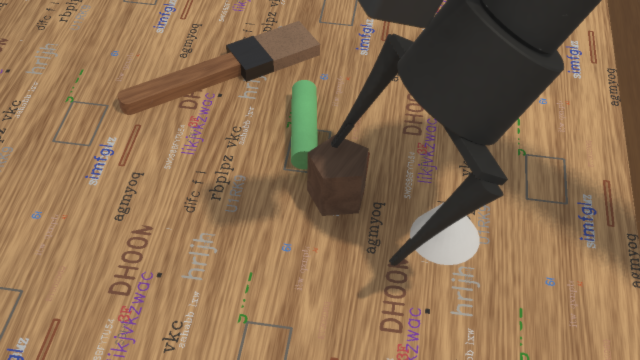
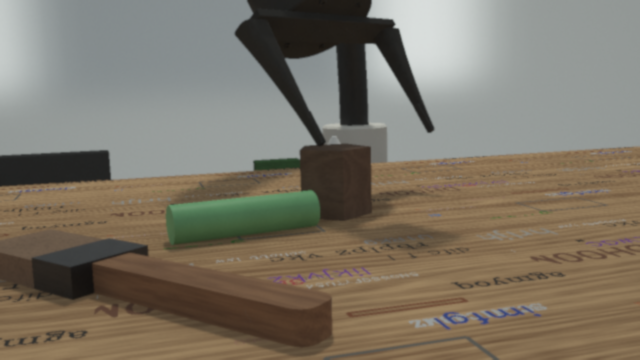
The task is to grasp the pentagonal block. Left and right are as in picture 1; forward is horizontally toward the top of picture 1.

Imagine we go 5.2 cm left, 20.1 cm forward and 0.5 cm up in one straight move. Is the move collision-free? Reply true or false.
true
